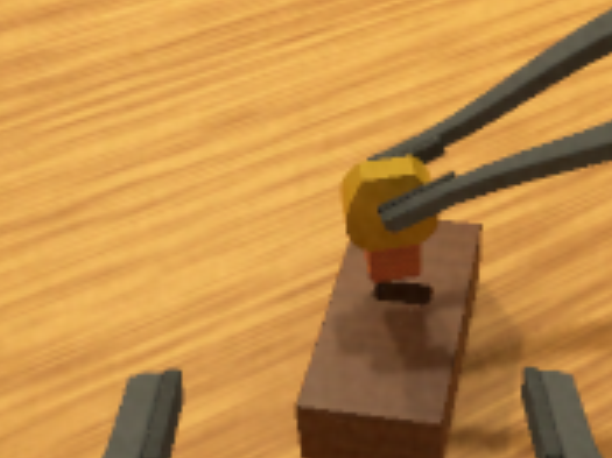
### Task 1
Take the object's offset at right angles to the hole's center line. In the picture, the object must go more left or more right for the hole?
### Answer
More right
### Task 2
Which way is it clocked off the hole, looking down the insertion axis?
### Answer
Counterclockwise
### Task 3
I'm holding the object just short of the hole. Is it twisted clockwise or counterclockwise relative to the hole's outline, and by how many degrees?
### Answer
Counterclockwise, 18.6 degrees.
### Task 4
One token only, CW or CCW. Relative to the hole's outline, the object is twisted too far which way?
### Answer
CCW
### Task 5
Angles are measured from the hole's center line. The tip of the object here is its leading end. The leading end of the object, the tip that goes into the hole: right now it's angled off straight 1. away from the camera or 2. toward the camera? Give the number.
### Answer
1
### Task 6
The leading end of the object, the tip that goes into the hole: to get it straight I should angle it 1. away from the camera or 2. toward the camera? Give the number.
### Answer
2
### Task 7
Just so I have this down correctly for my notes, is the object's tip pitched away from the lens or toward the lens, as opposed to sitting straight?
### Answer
Away
